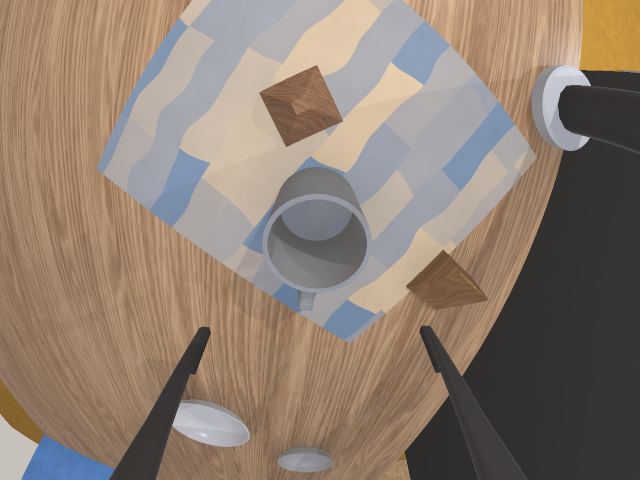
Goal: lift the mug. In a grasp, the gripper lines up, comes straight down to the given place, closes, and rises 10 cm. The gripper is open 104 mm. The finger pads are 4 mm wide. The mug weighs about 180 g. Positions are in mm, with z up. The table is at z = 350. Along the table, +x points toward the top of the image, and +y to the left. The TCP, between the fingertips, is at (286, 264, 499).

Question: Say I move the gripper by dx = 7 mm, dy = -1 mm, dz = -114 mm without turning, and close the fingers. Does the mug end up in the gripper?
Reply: Yes.
